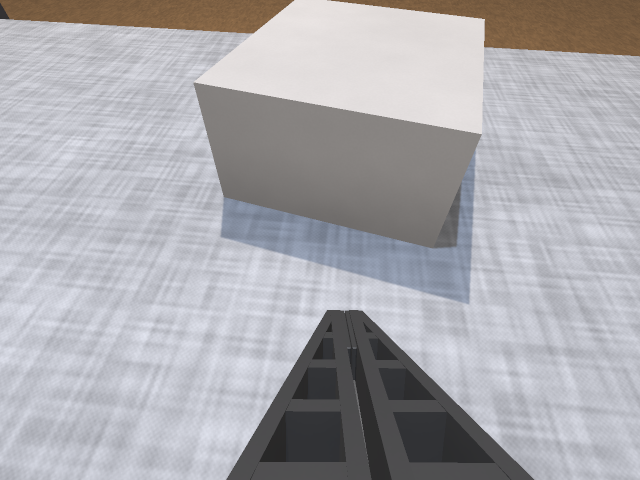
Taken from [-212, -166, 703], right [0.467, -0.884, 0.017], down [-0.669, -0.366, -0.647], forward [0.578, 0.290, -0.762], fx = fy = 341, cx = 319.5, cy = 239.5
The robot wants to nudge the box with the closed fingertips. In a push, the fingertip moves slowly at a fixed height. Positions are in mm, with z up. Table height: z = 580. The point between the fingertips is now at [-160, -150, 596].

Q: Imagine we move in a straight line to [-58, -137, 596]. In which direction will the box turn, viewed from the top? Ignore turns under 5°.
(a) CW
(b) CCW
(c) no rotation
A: b

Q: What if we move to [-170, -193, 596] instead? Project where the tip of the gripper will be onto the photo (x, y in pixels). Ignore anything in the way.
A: [464, 416]

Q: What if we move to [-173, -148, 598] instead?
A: [320, 350]
